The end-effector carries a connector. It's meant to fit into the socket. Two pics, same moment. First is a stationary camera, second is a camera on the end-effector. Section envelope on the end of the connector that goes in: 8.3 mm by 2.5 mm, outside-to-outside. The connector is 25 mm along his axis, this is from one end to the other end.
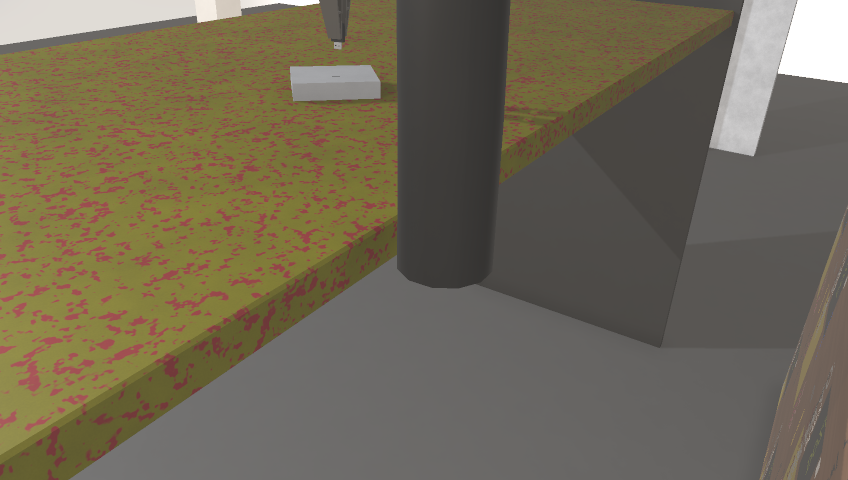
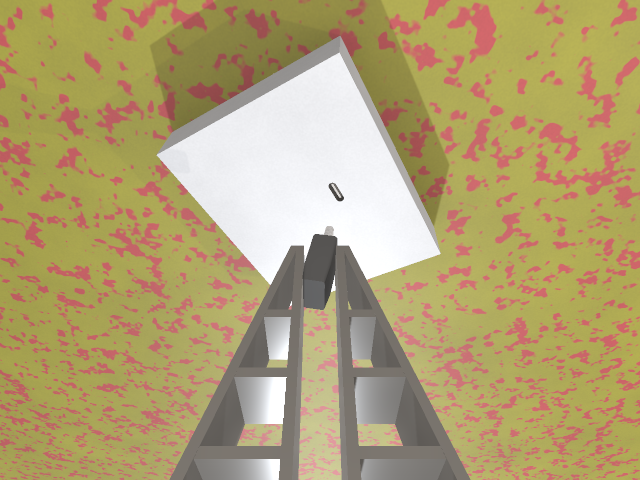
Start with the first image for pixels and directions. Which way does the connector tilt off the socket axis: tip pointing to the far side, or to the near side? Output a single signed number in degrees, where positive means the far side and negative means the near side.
-7
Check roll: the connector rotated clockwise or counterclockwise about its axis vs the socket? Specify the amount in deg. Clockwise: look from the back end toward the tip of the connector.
29° clockwise
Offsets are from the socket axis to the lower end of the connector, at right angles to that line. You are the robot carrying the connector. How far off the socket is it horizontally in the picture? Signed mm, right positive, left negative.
+2.7 mm
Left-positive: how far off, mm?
-2.7 mm
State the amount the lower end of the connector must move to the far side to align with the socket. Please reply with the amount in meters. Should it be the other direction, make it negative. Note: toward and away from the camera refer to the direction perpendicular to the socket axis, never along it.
-0.0005
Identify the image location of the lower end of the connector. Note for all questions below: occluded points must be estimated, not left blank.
(337, 49)
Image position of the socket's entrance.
(336, 76)
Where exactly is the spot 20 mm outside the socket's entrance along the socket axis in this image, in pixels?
(335, 56)
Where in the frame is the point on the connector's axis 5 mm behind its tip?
(337, 43)
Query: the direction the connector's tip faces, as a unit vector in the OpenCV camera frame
[-0.07, 0.94, 0.34]
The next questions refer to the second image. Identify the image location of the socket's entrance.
(336, 192)
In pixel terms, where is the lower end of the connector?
(329, 235)
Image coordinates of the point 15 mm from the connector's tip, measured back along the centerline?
(320, 269)
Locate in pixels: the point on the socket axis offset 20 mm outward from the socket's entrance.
(335, 226)
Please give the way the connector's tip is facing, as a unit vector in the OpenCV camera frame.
[0.19, -0.63, 0.75]
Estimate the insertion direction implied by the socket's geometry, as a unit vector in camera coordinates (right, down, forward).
[0.05, -0.64, 0.77]
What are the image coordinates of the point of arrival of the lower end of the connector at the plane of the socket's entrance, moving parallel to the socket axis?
(332, 186)
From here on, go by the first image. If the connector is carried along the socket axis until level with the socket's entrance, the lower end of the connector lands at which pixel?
(338, 76)
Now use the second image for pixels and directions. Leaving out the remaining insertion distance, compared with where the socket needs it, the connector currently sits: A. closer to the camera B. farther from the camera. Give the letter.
A
